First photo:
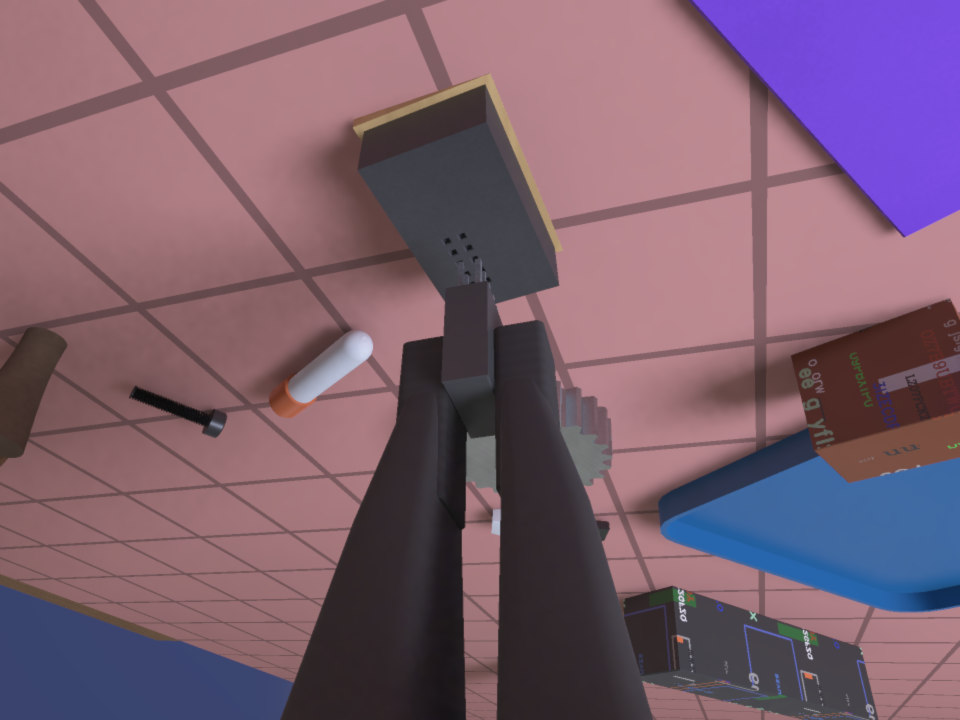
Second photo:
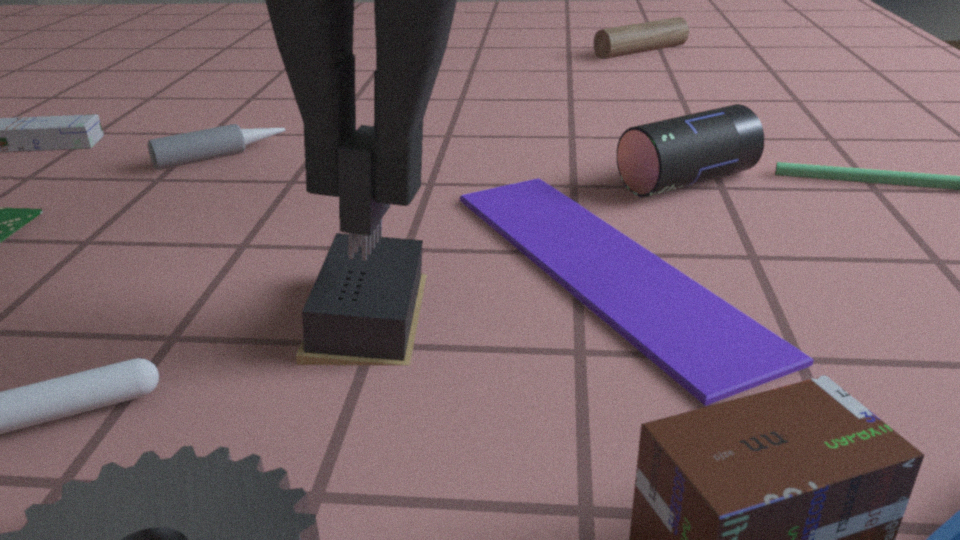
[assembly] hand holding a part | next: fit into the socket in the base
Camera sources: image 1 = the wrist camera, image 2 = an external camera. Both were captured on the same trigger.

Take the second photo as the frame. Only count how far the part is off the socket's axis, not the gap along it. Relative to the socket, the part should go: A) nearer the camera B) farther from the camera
A
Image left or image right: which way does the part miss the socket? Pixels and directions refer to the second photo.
Image right
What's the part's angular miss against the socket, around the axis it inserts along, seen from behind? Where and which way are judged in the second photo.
8 degrees clockwise
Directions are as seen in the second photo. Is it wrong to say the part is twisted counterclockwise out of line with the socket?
Yes
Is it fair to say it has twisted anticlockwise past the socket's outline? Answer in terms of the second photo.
No
